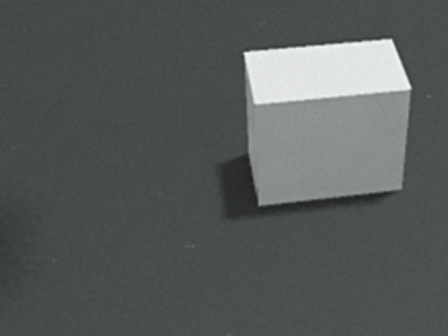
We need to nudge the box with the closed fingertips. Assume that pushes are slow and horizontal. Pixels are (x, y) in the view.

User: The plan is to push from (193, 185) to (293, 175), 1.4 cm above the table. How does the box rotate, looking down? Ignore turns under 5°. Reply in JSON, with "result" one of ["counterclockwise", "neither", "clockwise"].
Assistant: {"result": "counterclockwise"}
